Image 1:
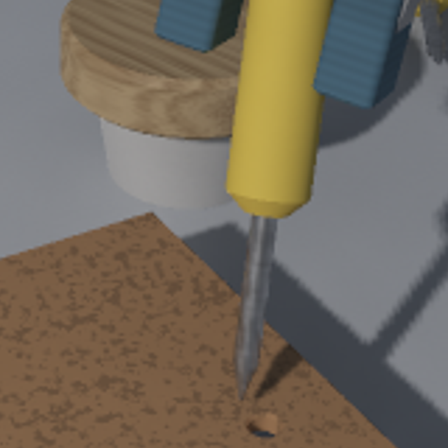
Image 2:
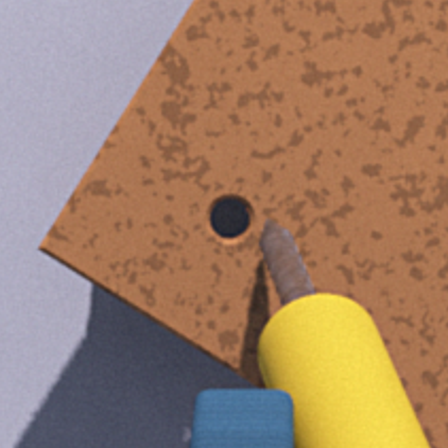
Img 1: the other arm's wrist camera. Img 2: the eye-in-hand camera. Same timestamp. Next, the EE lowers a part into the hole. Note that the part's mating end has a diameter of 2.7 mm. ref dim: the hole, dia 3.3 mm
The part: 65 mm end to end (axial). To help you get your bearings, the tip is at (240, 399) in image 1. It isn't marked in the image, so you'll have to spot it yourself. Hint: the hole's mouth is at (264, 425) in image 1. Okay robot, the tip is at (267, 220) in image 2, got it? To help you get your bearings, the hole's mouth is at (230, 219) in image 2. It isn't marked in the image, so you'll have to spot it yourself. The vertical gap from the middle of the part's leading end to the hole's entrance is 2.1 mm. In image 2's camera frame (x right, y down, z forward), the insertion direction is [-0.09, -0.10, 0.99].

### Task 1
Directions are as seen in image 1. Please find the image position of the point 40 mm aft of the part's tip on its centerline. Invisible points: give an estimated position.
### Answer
(291, 17)

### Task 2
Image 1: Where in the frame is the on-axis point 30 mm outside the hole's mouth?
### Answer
(282, 183)

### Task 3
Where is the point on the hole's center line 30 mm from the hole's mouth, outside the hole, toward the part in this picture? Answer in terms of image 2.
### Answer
(259, 227)

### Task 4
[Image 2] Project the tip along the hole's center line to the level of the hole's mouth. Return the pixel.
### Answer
(265, 220)

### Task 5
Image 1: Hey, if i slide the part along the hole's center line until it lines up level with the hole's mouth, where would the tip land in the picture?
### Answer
(239, 415)

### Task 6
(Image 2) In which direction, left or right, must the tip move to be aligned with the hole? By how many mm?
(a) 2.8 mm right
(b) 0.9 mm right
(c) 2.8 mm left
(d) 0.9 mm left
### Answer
c

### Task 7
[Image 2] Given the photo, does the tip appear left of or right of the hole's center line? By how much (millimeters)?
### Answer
right, 2.8 mm

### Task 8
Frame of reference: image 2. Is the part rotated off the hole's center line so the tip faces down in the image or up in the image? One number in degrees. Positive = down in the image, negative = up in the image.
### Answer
-24

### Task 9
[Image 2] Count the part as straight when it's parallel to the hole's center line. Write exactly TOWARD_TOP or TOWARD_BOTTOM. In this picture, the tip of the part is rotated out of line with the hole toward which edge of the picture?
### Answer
TOWARD_TOP

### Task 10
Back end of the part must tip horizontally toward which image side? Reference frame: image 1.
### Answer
Left

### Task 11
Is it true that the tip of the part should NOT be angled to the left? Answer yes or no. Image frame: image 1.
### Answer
yes
